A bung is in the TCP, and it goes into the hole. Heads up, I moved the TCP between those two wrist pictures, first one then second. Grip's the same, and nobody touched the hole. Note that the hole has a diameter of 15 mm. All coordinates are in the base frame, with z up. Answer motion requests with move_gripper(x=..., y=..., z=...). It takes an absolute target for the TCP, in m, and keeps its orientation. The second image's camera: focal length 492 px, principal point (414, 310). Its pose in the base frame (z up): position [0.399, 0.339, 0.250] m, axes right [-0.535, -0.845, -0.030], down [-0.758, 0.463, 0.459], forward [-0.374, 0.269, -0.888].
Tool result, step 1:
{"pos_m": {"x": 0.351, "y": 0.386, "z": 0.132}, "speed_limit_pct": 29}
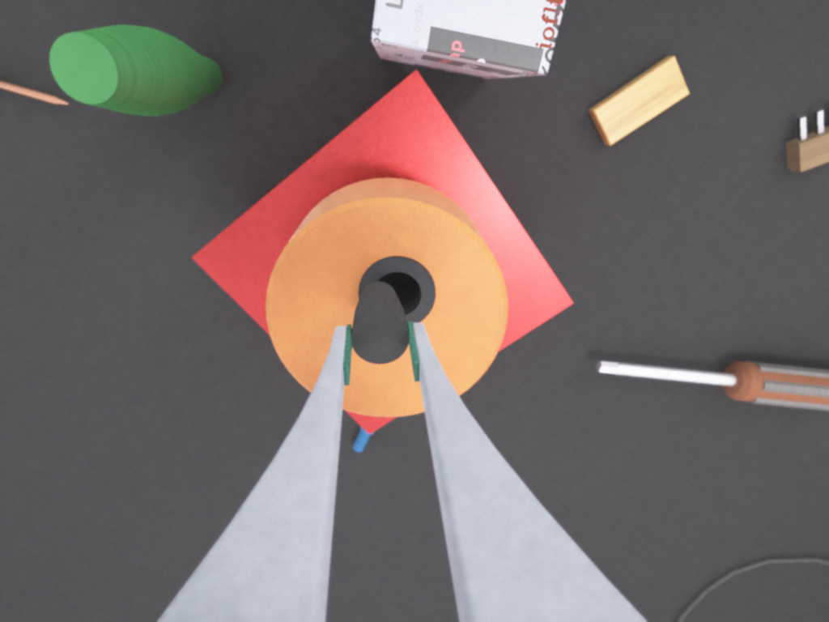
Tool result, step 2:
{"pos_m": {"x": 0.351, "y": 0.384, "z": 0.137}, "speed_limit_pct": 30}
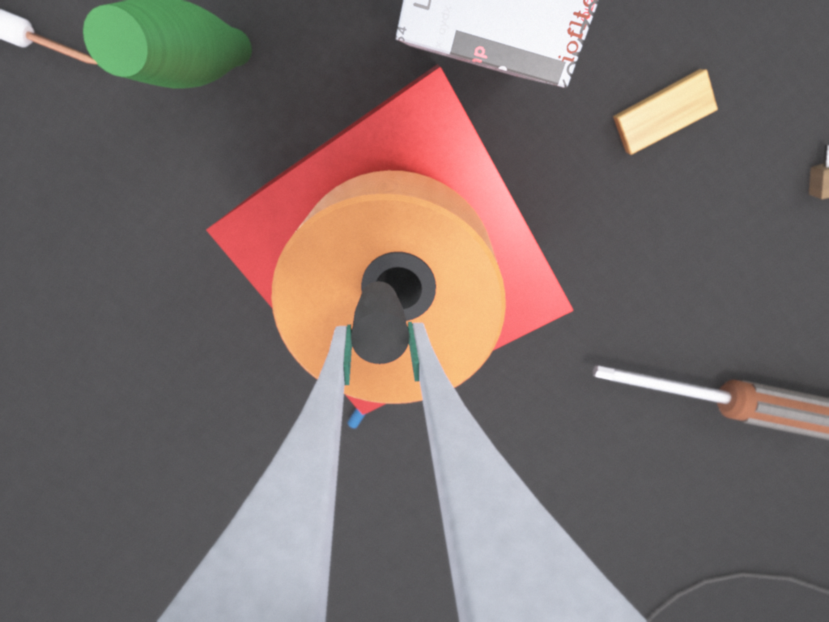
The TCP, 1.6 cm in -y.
move_gripper(x=0.351, y=0.368, z=0.137)

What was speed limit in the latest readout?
30%
